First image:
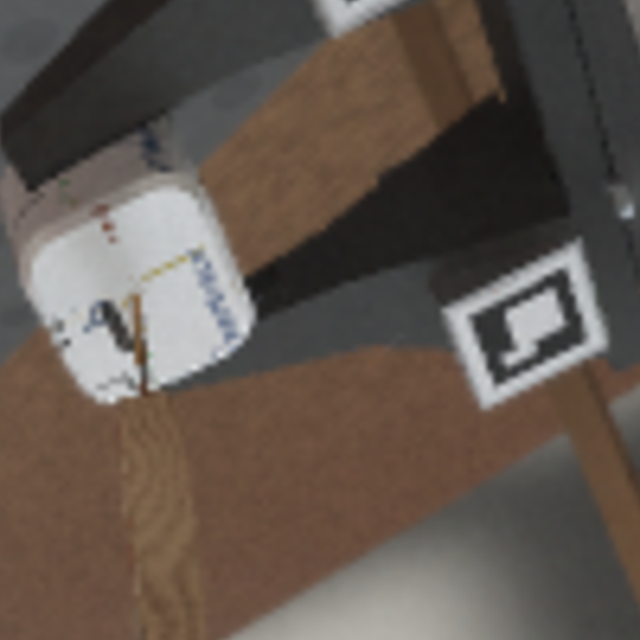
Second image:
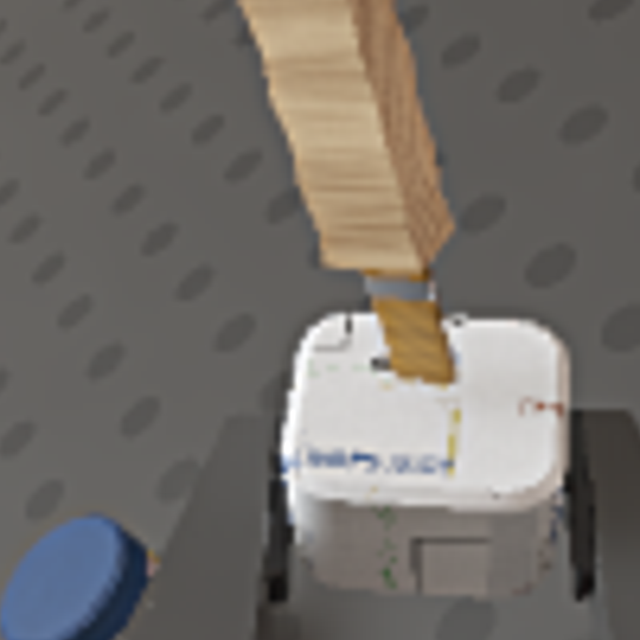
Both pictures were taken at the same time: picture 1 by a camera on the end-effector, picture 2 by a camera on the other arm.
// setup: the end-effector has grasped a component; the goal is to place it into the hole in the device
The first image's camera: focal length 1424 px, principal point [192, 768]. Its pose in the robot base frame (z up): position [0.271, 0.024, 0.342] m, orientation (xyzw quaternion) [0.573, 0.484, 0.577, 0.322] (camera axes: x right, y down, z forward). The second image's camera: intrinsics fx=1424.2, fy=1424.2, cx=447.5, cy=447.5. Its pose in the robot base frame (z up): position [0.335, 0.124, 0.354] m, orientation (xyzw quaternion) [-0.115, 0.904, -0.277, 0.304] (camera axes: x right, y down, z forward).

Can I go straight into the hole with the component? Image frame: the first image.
Not yet. Swing the component's tail end 10.9 degrees right and 14.8 degrees toward the camera, pivoting on its tip. Roll it 18.8 degrees counterclockwise, as seen from its tail end. Shift the component 2.4 mm left and 2.0 mm away from the camera. Then slide it straight in.
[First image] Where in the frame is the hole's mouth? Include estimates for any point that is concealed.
[118, 328]
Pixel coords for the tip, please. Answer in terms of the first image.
[136, 313]
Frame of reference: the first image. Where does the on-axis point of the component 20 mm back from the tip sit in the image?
[153, 468]
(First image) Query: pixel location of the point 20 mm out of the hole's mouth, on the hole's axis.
[157, 441]
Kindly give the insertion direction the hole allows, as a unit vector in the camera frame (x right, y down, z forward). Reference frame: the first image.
[-0.23, -0.77, 0.59]
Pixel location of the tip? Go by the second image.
[427, 379]
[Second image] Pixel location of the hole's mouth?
[411, 365]
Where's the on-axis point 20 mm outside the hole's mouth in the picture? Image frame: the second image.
[406, 206]
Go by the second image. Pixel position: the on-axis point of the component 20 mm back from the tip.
[372, 187]
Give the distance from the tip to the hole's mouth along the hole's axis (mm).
1.3
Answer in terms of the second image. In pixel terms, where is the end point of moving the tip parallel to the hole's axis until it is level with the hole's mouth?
[427, 388]
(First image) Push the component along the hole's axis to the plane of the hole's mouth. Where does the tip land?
[133, 306]
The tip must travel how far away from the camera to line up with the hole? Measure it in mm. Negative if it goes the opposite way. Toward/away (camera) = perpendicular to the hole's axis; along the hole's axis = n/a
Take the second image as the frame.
2.8
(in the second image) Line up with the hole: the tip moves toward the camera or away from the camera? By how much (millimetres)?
2.8 mm away
